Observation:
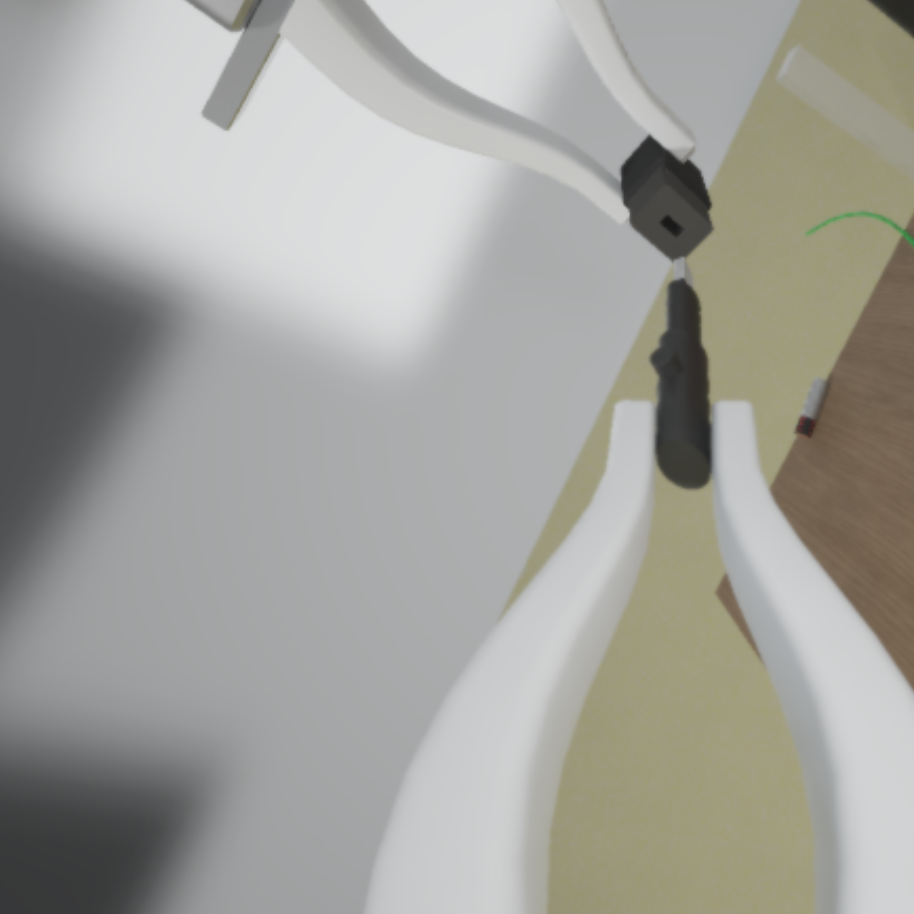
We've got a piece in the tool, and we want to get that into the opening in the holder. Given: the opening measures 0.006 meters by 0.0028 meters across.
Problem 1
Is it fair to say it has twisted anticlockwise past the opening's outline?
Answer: No
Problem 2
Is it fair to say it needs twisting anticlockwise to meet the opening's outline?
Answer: Yes
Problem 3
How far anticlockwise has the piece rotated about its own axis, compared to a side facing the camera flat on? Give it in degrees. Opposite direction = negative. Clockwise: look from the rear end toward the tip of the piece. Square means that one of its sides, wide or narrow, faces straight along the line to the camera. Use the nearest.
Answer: 21
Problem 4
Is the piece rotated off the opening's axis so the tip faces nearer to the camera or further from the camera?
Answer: Nearer
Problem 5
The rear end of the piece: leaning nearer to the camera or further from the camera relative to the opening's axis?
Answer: Further
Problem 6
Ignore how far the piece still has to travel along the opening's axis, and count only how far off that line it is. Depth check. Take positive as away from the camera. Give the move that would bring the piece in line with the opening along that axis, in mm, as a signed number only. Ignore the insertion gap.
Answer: -1.0
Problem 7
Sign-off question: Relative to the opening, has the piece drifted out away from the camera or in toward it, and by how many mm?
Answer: Out away from the camera, 1.0 mm
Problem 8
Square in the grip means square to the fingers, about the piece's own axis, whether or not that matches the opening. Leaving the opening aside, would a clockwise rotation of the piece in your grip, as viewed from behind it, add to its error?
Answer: No
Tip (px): (683, 267)
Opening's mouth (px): (672, 226)
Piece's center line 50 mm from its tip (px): (683, 425)
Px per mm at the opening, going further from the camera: 3.7
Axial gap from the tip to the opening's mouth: 21.0 mm
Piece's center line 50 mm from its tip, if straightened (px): (711, 399)
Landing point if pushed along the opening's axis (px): (675, 229)
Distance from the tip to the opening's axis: 1.2 mm
